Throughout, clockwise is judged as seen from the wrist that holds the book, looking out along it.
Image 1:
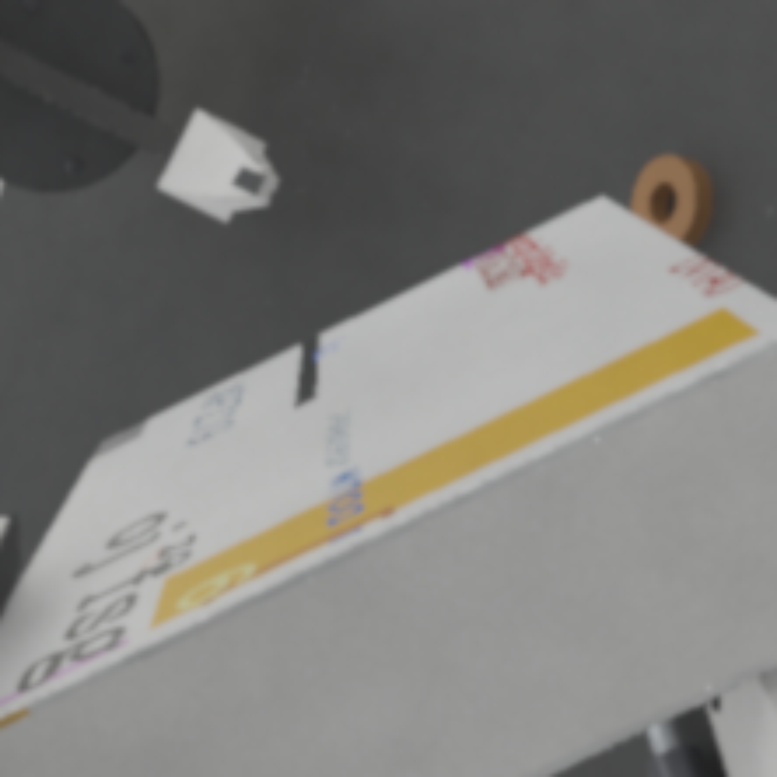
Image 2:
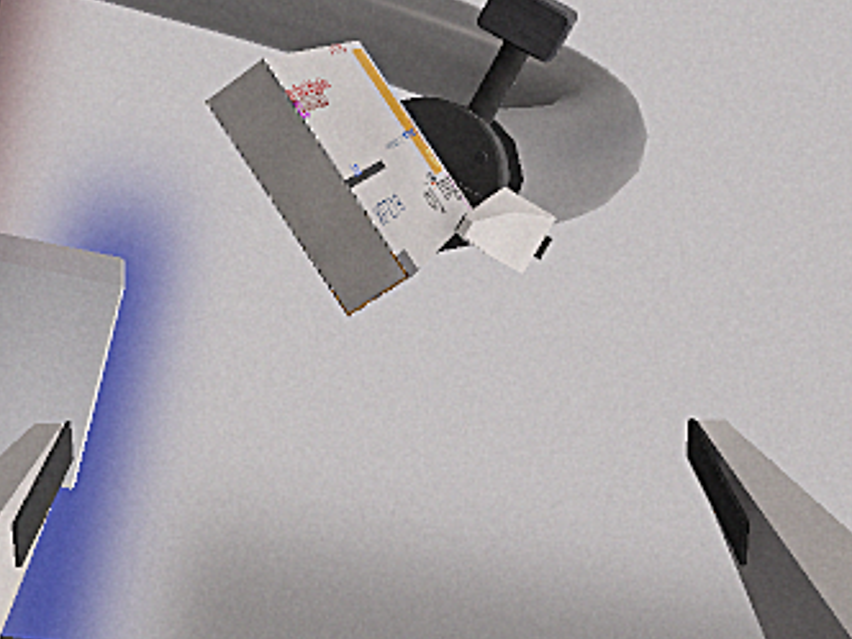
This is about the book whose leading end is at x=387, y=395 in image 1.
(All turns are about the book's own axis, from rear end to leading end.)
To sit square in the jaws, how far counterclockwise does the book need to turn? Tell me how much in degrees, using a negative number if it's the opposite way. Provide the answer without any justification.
-26
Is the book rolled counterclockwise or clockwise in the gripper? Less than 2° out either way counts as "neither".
counterclockwise
